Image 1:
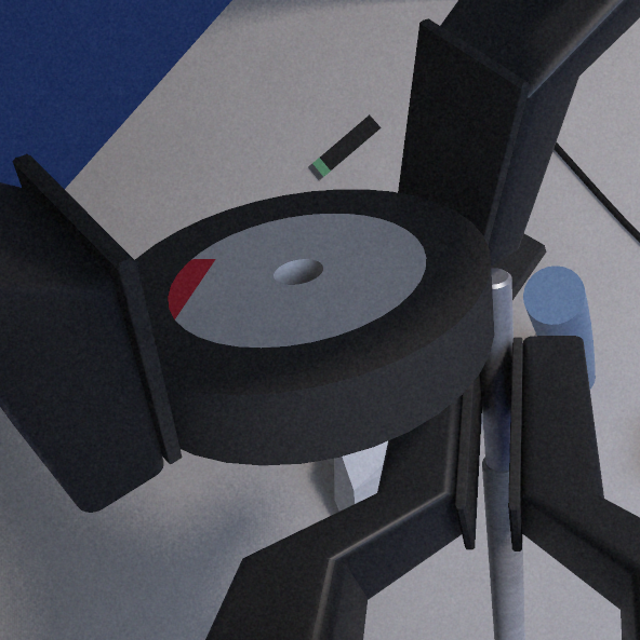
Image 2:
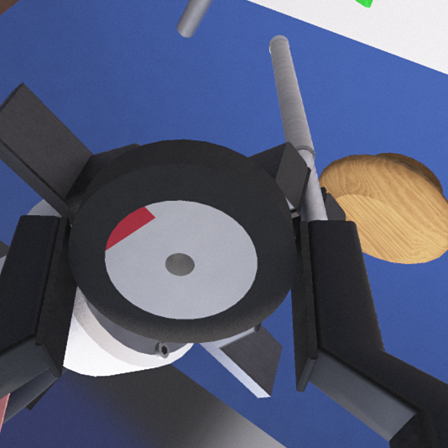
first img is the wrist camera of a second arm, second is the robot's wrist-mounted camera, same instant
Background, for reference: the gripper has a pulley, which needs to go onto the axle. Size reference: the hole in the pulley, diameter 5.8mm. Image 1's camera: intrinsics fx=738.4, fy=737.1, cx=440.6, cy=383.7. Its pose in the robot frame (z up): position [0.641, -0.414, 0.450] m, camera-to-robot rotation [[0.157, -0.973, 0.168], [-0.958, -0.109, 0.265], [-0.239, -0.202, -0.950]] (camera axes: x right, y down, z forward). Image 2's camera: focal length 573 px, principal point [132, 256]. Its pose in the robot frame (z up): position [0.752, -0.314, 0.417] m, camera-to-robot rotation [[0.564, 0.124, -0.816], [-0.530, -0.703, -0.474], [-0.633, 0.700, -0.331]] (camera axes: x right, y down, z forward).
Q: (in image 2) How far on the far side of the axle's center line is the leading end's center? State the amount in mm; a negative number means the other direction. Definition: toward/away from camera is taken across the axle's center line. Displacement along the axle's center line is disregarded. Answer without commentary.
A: -7.0
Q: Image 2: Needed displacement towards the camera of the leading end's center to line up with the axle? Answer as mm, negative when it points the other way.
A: -7.0
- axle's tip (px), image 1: [492, 276]
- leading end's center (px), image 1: [315, 341]
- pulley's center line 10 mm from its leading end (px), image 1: [298, 272]
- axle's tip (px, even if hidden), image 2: [319, 245]
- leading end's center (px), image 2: [182, 234]
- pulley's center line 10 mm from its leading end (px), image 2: [179, 264]
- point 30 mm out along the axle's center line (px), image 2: [341, 350]
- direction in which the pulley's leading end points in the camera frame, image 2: [0.13, -0.62, 0.77]
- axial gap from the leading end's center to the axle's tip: 3.0 mm
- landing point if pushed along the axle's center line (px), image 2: [183, 226]
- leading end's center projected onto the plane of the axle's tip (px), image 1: [319, 360]
